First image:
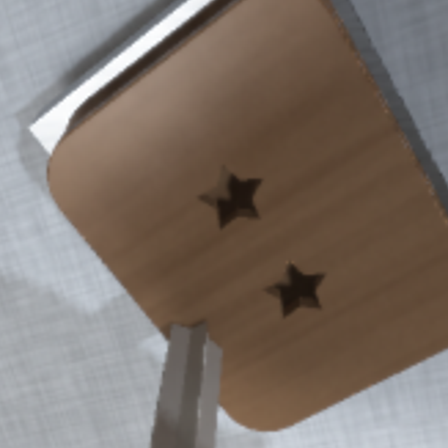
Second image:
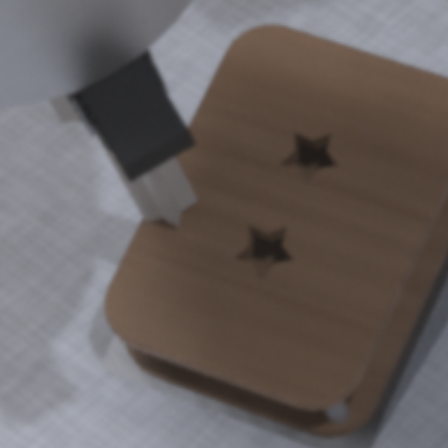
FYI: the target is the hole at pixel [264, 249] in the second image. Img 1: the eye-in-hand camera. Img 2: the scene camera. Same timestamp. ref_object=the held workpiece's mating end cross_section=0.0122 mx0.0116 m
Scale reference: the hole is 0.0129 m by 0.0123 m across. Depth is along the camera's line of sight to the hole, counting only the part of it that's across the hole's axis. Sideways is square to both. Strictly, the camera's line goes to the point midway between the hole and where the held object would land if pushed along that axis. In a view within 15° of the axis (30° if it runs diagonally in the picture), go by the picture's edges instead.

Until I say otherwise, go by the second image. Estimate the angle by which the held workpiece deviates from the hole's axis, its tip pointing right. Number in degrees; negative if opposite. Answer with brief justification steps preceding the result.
Tip at (169, 204)
10 mm back along its center line: (158, 183)
If it were straight, that would be at (157, 184)
The difference has a component of 0.5 px right
At about 4.73 px/mm, that's 0.5 / 4.73 = 0.1 mm
Its rear end leans asin(0.1 / 10) = 1° that way, so its tip points left
=> -1
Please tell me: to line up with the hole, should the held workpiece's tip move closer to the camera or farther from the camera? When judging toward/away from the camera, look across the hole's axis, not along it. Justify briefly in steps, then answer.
The second image: tip at (169, 204), hole at (264, 249)
The first image: tip at (193, 342), hole at (296, 291)
Let g be the gap along the axis, d the offset away from the second image's camera, and s the offset to the right in the second image
s ≈ -13.2 mm
In the second image it looks 18.0 mm out along the axis: 0.47 g + 0.89 d + 0.02 s = 18.0
In the first image it looks 8.3 mm out along the axis: 0.47 g - 0.18 d - 0.86 s = 8.3
Solving: g = 1.1 mm, d = 19.9 mm
=> closer
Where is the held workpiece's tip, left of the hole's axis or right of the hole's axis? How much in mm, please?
13.2 mm left
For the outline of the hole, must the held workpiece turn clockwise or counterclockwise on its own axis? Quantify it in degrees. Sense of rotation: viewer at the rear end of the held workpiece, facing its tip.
26 degrees clockwise
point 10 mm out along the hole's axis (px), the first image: (298, 315)
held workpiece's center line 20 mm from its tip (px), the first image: (186, 396)
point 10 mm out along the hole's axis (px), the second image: (254, 229)
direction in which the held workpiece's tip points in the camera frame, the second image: [0.18, 0.38, 0.91]
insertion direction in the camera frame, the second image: [0.19, 0.36, 0.91]
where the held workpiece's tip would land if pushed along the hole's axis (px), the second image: (170, 207)
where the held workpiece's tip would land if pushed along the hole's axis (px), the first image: (193, 339)
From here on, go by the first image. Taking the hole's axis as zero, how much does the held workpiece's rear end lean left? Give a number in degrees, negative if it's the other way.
0
